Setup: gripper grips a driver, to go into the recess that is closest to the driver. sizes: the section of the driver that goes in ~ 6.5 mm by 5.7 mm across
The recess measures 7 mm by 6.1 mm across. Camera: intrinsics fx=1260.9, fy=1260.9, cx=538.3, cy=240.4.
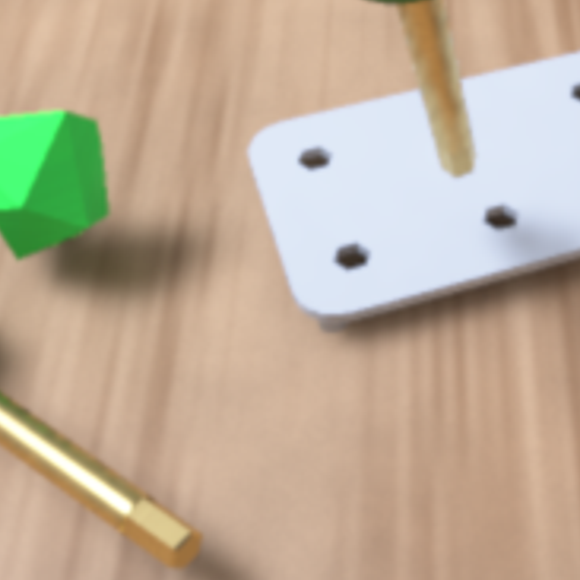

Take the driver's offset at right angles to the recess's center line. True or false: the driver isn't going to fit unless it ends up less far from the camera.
False
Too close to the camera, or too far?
Too close.
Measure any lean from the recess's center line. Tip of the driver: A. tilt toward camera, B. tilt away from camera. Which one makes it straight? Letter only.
A
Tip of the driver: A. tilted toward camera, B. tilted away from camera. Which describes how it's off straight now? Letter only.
B
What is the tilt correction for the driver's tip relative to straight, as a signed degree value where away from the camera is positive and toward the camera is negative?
-20°
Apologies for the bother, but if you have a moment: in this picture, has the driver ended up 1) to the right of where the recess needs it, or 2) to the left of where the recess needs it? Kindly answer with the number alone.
2
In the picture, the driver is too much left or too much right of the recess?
Too much left
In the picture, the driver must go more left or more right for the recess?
More right
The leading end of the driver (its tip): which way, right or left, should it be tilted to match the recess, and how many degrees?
Left, 4°
